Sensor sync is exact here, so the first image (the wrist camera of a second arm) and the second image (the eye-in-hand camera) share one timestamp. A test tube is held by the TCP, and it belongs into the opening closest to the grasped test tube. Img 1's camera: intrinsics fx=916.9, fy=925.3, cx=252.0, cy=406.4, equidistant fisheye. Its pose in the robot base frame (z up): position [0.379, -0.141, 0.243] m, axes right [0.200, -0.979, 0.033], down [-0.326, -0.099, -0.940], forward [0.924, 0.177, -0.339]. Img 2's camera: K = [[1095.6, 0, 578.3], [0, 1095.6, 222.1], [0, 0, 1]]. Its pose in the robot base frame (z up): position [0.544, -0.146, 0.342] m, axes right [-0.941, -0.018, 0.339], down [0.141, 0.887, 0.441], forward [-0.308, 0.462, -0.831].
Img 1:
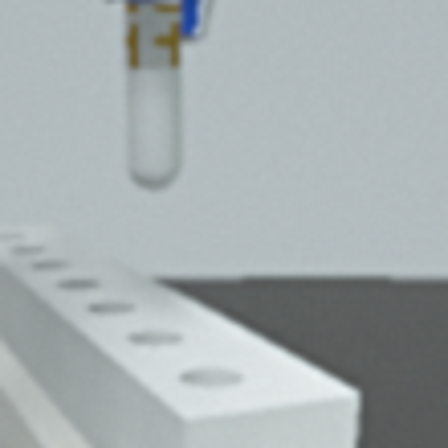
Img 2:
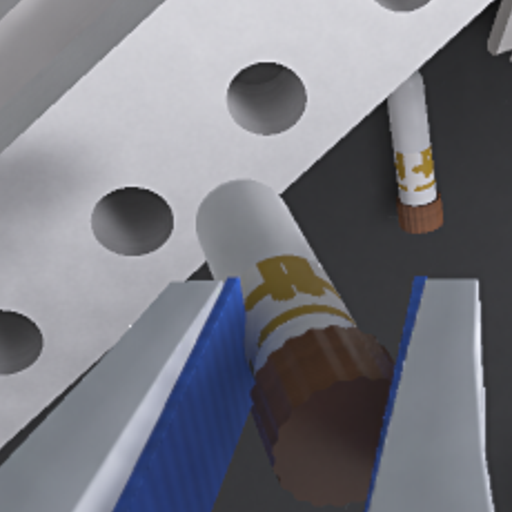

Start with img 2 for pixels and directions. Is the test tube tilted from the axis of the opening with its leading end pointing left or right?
Left
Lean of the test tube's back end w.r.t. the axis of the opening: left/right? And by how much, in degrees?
6.8° right
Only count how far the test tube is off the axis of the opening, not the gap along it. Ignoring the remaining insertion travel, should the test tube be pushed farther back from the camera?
No.
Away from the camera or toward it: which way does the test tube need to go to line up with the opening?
toward
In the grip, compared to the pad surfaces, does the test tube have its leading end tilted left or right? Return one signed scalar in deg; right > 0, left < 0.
-25.7
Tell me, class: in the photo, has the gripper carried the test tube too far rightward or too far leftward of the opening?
It has carried it too far leftward.
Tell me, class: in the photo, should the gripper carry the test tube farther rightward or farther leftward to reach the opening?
It should carry it farther rightward.
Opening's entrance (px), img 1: (155, 338)
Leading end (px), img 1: (154, 189)
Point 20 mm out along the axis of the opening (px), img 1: (156, 230)
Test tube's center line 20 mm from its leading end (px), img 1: (153, 82)
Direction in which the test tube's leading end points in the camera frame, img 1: [-0.01, 0.89, 0.45]
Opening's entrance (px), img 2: (267, 99)
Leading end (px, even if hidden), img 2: (234, 206)
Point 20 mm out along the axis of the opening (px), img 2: (284, 157)
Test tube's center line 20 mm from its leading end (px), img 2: (274, 287)
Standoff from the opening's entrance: 26.6 mm
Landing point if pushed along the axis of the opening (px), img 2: (218, 121)
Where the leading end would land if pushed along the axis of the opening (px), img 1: (153, 328)
